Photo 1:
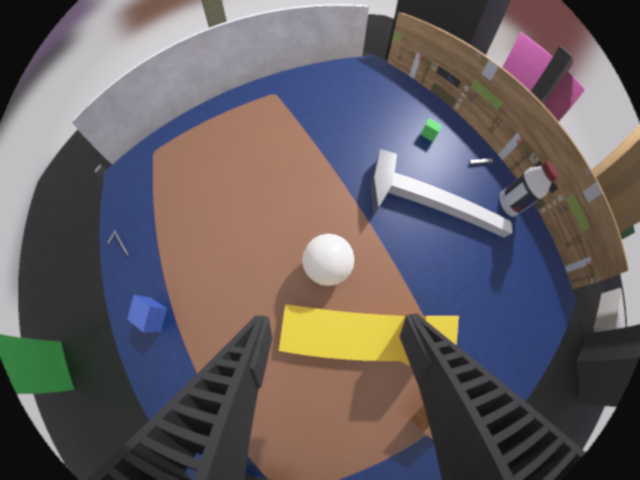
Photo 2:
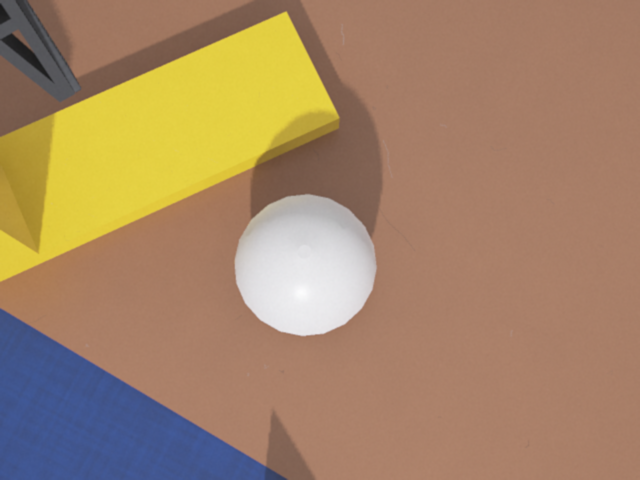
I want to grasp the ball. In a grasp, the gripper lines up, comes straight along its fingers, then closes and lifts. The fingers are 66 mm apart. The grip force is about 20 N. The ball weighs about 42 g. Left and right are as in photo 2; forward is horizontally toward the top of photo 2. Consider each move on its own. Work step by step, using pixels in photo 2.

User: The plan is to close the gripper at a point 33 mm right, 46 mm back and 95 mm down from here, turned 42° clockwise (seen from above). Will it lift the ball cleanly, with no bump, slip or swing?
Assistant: Open fingertips: (218, 234) and (398, 265)
Their height above the table: 30 mm
Way in: clear.
The fingers overlap it by 19 mm from their tips.
Width at the pads: 48 mm
Once gripped, the pads press on it about 15° from head-on.
Weight: about 42 g
Center of mass: (305, 265)
The pads can hold that.
Answer: Yes.

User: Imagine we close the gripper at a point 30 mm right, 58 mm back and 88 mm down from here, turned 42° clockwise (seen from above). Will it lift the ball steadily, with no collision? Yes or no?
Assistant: Open fingertips: (208, 262) and (393, 295)
Their height above the table: 37 mm
Way in: clear.
The fingers overlap it by 20 mm from their tips.
Width at the pads: 48 mm
Once gripped, the pads press on it about 10° from head-on.
Weight: about 42 g
Center of mass: (305, 265)
The pads can hold that.
Answer: Yes
